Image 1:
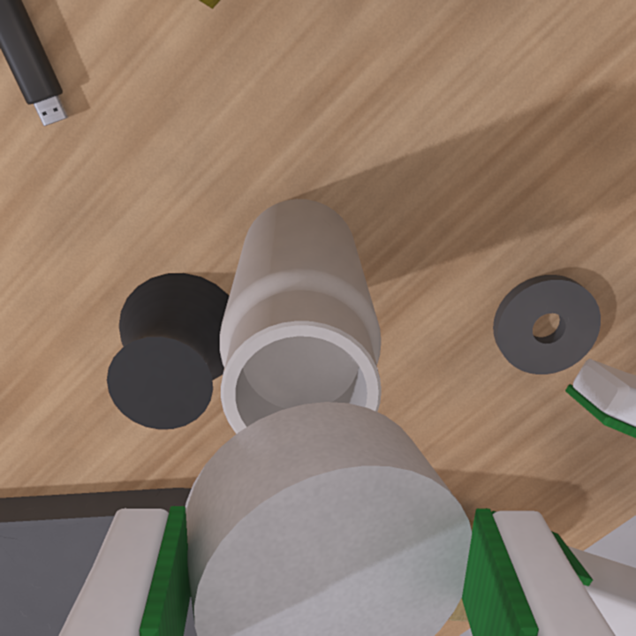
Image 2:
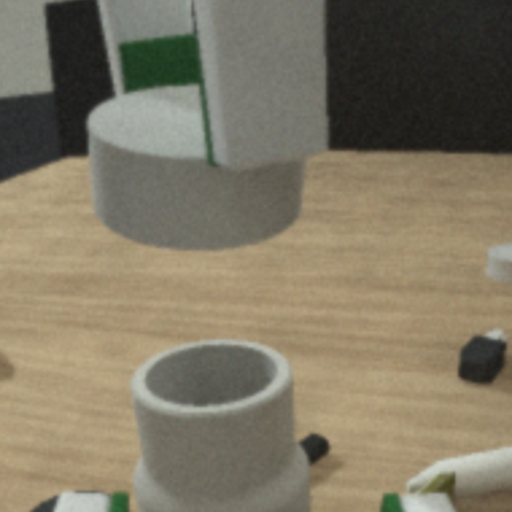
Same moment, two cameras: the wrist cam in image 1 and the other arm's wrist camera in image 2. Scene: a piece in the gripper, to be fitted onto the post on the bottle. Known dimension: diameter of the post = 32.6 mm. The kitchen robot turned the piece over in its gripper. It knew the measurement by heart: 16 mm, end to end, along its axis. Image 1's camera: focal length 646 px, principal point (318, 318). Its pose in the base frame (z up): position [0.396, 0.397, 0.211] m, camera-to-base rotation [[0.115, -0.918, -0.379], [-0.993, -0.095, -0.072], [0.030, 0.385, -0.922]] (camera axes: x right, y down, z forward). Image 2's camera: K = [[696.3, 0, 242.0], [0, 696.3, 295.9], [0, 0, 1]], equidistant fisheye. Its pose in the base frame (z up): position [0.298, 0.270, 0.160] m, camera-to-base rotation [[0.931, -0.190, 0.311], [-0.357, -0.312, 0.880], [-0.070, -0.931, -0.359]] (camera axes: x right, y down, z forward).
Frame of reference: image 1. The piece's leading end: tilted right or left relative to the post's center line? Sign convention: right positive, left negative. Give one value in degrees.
-14

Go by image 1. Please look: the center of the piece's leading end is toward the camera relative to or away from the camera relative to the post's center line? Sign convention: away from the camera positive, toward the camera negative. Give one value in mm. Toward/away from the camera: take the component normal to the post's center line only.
0
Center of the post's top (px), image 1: (301, 396)
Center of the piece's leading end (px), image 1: (309, 511)
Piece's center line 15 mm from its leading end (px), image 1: (339, 584)
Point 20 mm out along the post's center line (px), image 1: (302, 453)
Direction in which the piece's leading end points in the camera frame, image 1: [-0.27, -0.37, 0.89]
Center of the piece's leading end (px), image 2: (197, 199)
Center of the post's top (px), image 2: (210, 372)
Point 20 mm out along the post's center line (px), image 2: (201, 278)
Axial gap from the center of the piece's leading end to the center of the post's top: 35 mm
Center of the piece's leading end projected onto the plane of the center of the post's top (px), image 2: (213, 374)
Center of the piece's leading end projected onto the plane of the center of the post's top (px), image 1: (306, 395)
